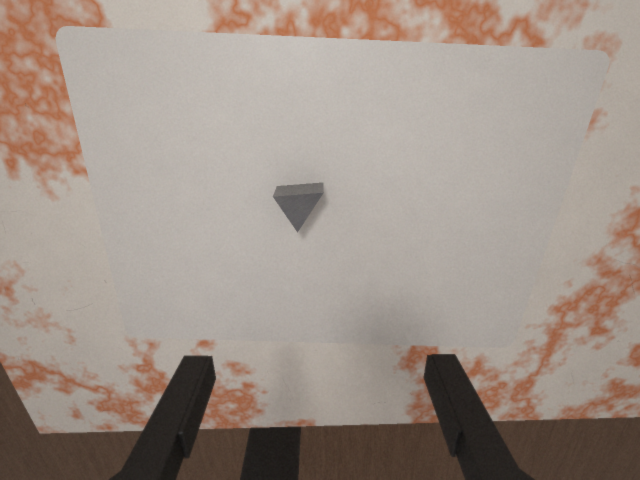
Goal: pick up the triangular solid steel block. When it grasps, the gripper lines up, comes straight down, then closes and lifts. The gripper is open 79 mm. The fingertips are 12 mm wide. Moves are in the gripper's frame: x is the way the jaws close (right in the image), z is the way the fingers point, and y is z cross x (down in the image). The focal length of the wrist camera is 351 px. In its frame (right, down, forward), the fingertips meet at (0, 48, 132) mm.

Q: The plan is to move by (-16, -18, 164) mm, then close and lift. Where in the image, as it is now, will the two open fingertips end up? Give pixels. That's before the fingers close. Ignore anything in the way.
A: (248, 192) and (349, 192)

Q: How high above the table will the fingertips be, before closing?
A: 14 mm

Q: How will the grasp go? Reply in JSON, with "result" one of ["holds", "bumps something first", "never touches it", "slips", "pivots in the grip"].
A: {"result": "holds"}

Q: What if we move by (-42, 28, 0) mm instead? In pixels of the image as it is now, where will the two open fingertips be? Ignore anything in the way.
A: (121, 420) and (314, 419)

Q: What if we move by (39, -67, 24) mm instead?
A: (317, 174) and (538, 174)
